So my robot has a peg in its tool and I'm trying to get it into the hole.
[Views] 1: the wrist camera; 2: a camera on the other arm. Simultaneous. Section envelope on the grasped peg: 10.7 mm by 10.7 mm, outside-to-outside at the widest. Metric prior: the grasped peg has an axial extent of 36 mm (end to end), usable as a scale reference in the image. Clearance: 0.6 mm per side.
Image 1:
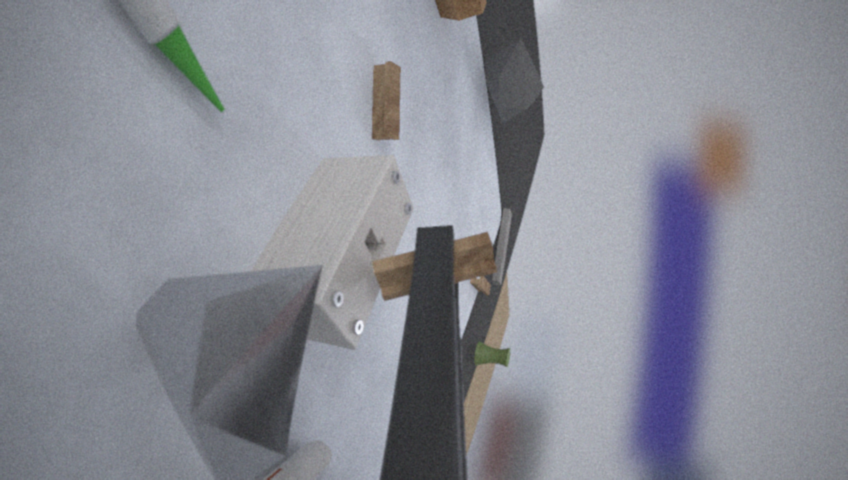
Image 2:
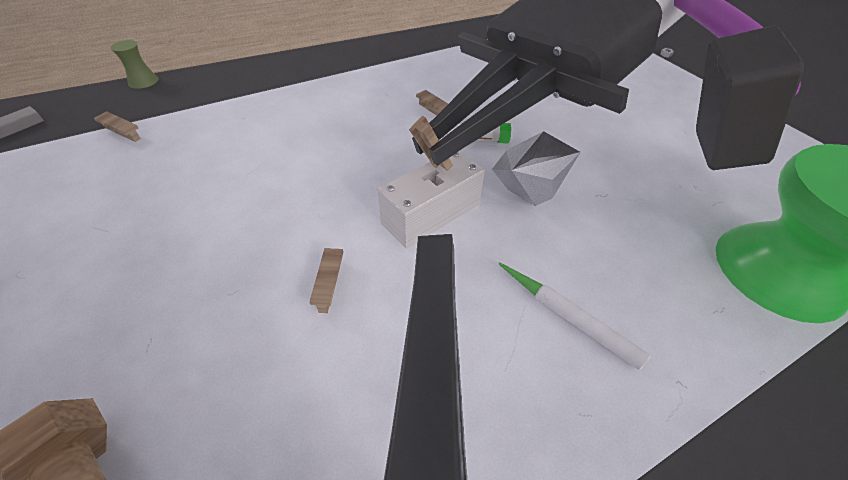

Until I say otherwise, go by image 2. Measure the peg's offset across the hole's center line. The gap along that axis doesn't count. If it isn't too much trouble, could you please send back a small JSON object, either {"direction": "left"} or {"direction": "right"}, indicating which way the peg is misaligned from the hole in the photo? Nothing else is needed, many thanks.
{"direction": "right"}

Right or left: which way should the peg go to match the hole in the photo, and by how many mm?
Left, 5.7 mm

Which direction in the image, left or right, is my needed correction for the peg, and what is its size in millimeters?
Left, 5.7 mm

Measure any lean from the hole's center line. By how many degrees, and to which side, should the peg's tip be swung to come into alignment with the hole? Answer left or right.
23 degrees, left

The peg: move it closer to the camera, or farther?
Closer

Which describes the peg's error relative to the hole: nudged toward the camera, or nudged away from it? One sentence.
It's nudged away from the camera.

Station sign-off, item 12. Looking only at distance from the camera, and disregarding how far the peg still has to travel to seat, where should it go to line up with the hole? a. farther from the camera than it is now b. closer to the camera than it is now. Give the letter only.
b

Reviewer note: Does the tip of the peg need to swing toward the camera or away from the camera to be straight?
The tip needs to swing 16° toward the camera.

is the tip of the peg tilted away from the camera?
yes
